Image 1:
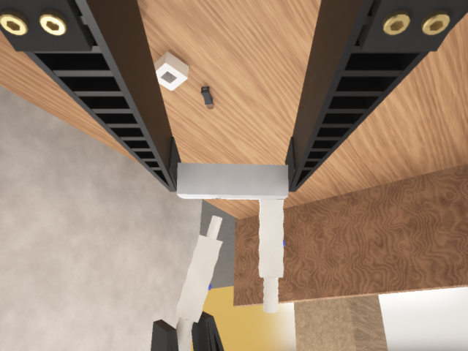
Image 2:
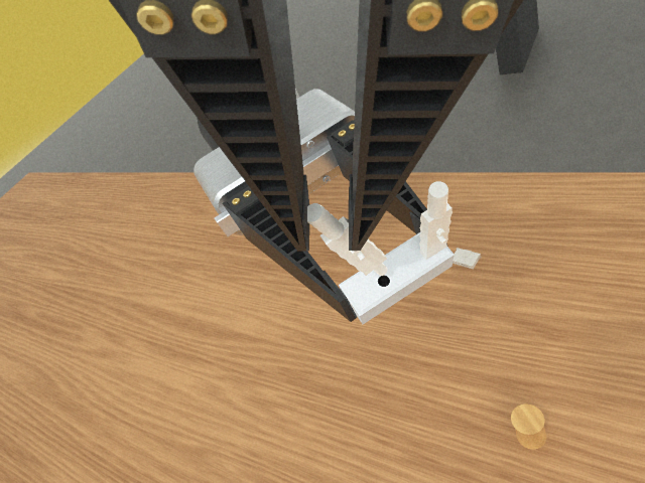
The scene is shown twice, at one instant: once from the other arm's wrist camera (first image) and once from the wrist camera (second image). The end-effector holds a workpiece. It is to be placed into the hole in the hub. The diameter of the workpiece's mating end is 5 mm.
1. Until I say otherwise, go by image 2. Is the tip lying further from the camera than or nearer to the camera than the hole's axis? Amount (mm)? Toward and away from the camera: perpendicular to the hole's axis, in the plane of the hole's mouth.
1.8 mm further
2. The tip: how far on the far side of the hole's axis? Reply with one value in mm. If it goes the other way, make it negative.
+1.8
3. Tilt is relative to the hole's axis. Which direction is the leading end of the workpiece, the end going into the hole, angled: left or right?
right
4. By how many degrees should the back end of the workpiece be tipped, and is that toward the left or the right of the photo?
17°, toward the right.
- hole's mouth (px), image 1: (216, 198)
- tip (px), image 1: (217, 217)
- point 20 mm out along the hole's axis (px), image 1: (215, 239)
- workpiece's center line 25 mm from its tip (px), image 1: (202, 267)
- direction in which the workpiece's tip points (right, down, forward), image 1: [0.28, -0.93, 0.23]
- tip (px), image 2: (382, 270)
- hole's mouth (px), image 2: (383, 281)
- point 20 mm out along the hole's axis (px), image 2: (381, 264)
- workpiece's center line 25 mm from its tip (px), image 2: (360, 251)
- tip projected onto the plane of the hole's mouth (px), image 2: (383, 277)
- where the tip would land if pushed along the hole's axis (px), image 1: (217, 198)
